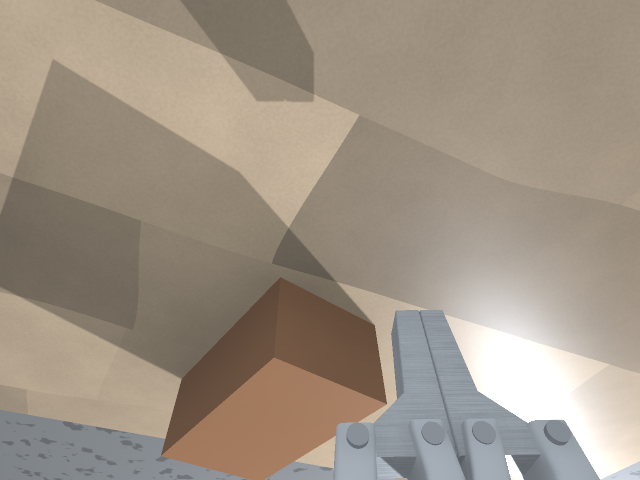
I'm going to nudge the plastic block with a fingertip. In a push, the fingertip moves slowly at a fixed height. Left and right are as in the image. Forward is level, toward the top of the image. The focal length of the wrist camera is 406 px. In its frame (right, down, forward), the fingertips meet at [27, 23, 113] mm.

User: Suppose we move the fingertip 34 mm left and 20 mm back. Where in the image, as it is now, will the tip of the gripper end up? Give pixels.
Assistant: [297, 367]

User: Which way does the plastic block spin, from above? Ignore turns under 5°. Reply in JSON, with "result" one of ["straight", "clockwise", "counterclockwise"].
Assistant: {"result": "counterclockwise"}

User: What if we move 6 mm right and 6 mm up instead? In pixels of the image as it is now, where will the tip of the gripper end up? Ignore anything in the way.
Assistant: [442, 338]

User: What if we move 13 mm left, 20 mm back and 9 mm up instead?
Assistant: [367, 392]

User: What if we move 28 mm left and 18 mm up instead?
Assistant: [315, 383]
